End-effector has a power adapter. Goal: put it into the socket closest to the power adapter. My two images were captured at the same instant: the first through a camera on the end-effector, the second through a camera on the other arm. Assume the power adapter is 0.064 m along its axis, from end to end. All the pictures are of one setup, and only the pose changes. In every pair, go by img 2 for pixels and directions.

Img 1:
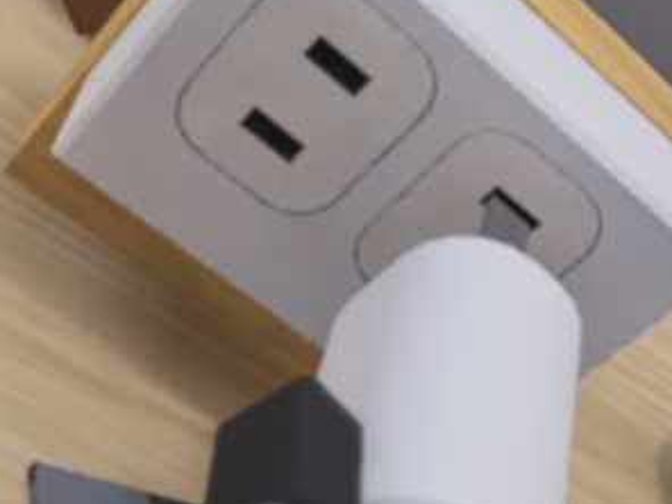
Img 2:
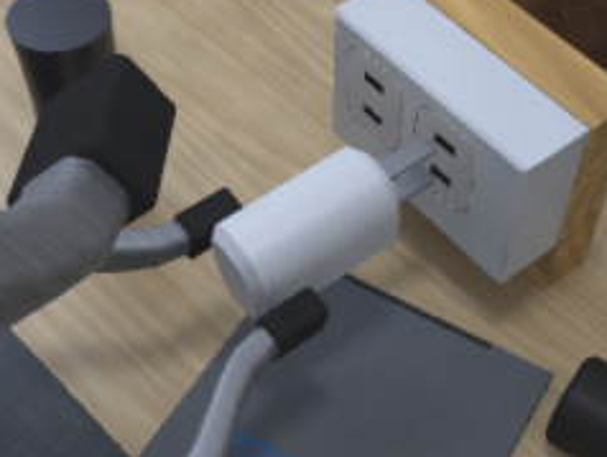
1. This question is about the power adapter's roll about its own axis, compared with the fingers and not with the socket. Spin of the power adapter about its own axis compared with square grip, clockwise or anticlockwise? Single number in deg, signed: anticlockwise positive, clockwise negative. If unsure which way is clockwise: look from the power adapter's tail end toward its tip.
12

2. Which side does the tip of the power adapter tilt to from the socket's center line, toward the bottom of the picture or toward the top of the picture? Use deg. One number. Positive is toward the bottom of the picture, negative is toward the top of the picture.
0

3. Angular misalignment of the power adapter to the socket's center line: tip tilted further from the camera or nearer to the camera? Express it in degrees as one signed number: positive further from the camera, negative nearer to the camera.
-6

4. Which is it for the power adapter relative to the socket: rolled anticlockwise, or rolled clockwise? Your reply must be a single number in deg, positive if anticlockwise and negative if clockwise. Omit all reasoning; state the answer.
0

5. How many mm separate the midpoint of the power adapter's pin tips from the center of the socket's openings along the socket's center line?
3.3 mm

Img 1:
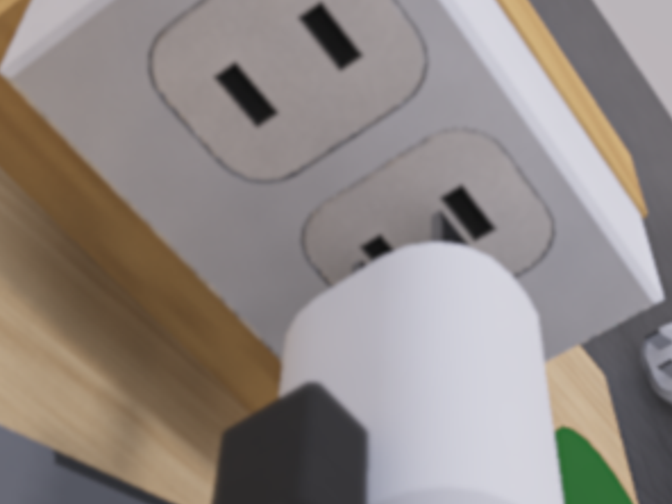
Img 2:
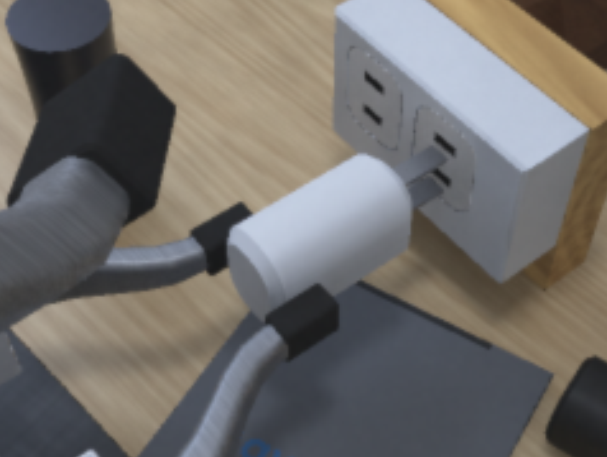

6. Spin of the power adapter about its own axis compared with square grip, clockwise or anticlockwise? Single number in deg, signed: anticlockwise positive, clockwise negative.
0

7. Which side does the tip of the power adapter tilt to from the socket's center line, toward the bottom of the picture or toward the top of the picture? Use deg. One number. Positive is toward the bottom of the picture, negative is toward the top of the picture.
1

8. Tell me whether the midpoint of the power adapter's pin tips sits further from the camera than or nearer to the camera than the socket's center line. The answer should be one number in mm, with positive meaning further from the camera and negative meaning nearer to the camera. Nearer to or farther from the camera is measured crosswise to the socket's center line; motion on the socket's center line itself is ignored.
2.5

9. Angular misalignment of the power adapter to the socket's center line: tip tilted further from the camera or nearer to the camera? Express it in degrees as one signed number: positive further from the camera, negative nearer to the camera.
-1

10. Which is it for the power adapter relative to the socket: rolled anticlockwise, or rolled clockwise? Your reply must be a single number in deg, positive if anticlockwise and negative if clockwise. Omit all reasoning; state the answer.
1

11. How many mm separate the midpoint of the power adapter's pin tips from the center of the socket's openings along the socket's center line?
1.0 mm

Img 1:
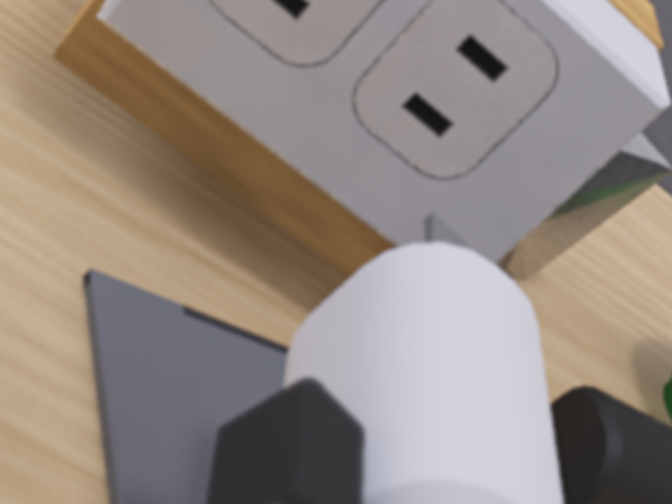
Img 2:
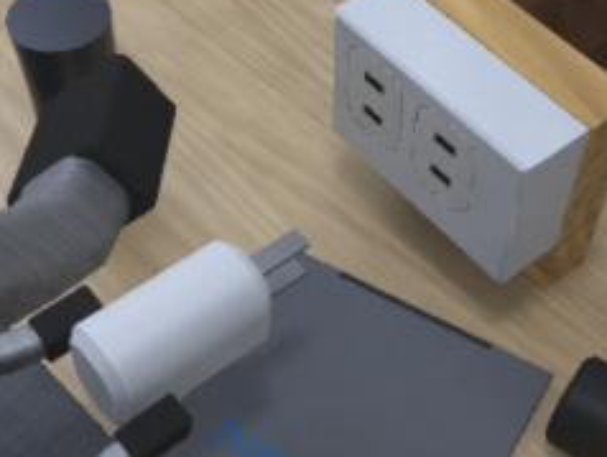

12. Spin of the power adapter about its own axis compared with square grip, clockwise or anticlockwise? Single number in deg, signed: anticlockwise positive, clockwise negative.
10

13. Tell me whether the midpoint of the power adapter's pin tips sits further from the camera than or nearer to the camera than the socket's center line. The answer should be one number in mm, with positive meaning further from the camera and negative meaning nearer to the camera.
5.6

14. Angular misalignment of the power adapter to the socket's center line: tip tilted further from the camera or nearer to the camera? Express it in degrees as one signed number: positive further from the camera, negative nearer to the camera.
2

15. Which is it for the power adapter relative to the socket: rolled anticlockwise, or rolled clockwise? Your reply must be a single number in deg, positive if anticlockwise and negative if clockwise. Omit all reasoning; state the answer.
-3

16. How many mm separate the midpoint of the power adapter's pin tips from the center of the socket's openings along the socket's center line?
47.1 mm

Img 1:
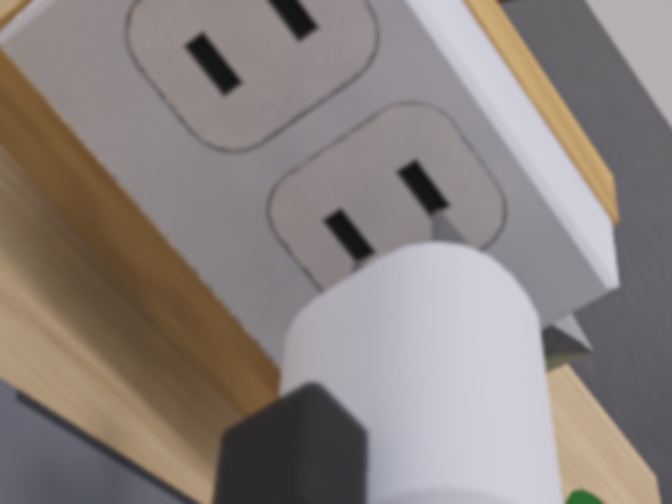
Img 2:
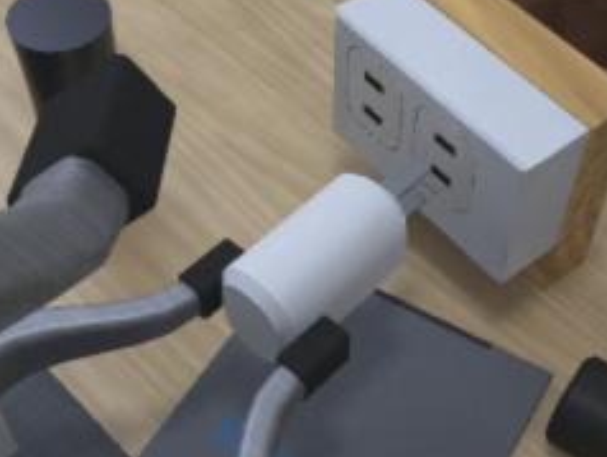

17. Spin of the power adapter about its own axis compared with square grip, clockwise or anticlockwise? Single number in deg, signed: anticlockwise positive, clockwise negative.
0

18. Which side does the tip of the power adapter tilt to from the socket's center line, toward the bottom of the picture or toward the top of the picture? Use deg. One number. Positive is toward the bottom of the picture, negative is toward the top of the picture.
-7

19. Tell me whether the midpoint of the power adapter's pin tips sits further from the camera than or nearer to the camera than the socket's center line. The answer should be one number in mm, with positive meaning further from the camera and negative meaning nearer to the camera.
-4.1

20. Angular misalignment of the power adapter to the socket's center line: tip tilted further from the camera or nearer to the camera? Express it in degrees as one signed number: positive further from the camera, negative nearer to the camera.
4

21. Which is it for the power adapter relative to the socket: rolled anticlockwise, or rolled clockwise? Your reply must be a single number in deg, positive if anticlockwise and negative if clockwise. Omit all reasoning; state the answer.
0

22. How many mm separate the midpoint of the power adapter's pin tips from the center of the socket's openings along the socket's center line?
10.7 mm
